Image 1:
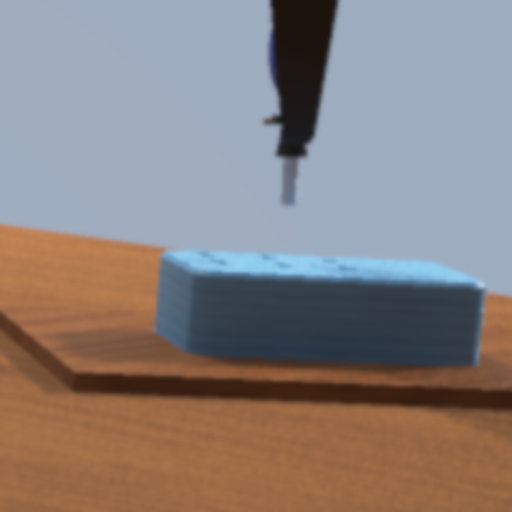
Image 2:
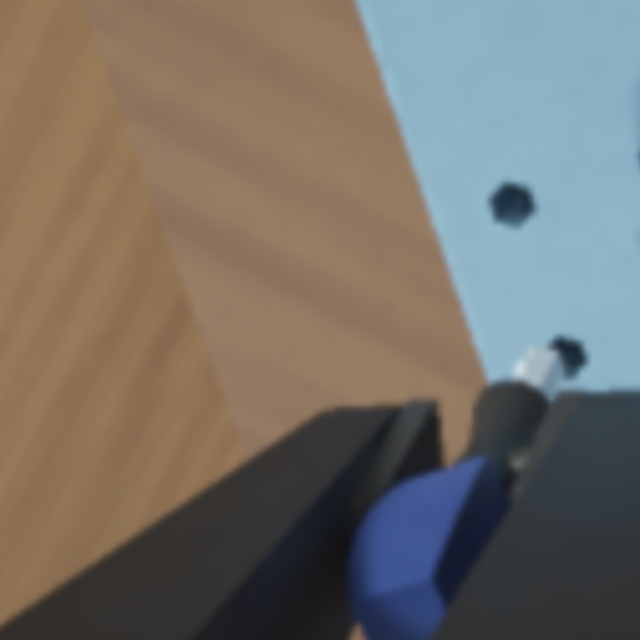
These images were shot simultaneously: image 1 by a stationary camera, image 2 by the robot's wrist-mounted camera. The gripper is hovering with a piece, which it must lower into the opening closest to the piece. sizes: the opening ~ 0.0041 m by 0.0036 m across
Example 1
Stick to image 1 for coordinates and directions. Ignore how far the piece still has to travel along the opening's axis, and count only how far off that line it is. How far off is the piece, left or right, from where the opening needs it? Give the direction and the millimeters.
3.6 mm right
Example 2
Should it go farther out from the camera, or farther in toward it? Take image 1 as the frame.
Farther out from the camera, 1.1 mm.
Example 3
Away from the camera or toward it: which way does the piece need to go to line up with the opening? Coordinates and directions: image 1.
away
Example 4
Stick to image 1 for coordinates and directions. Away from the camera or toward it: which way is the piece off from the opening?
toward
